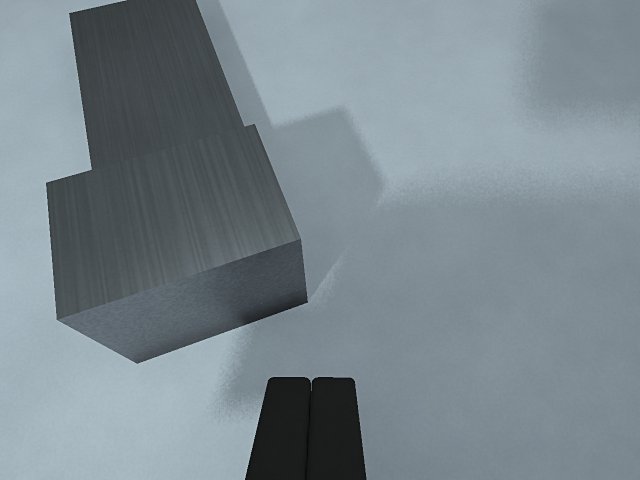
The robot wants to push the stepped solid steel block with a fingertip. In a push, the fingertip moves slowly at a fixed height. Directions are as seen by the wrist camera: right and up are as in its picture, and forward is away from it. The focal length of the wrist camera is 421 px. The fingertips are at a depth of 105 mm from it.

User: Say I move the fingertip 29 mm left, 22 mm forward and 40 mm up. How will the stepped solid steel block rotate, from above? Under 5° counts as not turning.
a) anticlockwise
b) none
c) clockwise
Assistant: b

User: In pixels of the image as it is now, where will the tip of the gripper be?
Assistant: (217, 235)

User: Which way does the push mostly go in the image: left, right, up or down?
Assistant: up

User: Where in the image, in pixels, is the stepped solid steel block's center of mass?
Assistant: (174, 163)

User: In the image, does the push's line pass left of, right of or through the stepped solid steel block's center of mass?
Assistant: Through it

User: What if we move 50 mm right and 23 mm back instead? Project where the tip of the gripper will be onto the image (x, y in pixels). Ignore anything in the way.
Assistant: (567, 439)
